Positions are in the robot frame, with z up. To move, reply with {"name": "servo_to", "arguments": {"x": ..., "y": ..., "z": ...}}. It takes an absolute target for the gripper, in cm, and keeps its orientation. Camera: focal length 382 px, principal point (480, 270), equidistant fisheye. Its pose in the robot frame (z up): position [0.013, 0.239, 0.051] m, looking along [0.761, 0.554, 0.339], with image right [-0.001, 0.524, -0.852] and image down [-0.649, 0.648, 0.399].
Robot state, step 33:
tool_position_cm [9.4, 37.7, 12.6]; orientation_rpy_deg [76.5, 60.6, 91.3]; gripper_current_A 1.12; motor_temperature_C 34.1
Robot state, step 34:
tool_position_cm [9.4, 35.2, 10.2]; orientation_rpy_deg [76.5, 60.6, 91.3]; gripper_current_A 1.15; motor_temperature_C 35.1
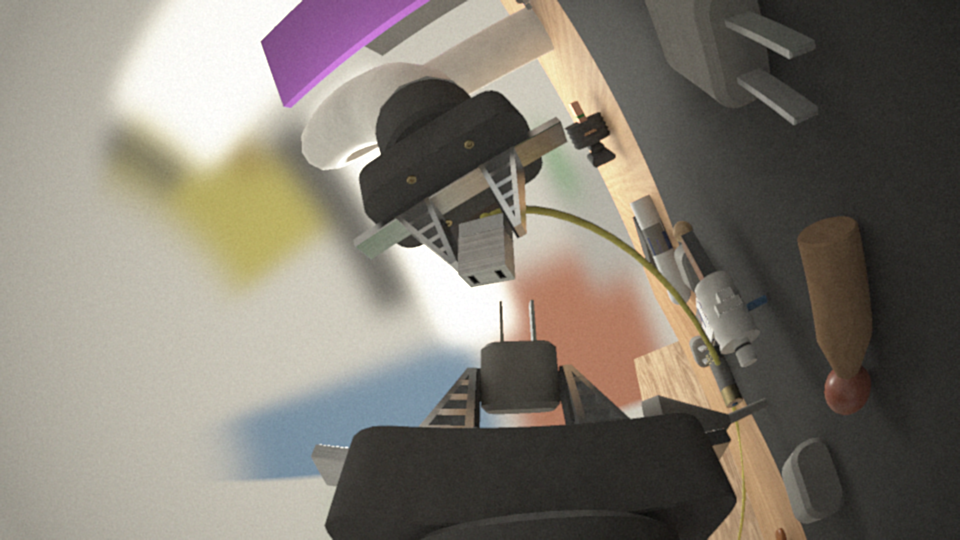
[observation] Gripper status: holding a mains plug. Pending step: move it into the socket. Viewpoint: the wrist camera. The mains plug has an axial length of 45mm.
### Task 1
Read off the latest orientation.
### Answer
[76.5, 60.6, 91.3]
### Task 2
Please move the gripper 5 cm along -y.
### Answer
{"name": "servo_to", "arguments": {"x": 9.4, "y": 30.2, "z": 10.2}}
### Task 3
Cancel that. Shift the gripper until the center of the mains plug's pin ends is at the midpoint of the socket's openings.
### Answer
{"name": "servo_to", "arguments": {"x": 11.1, "y": 34.6, "z": 11.2}}
